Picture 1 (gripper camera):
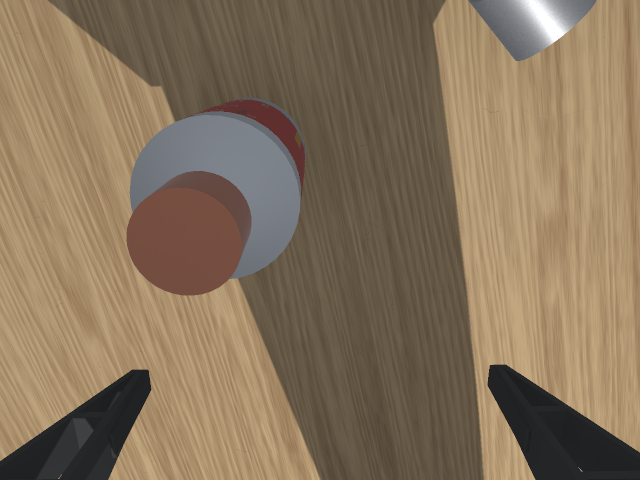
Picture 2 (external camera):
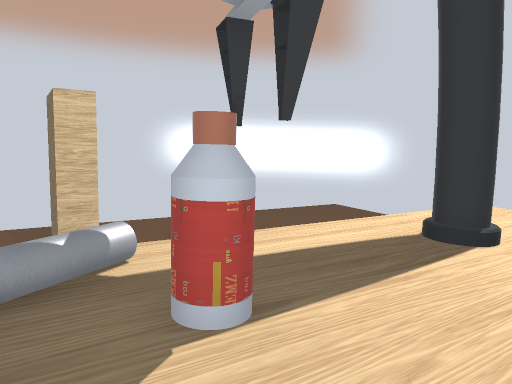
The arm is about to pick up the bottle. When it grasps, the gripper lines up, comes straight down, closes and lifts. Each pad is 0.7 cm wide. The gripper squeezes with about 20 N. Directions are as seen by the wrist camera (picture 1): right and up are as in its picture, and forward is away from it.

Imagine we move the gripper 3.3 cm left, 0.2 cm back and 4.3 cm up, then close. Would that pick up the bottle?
Yes
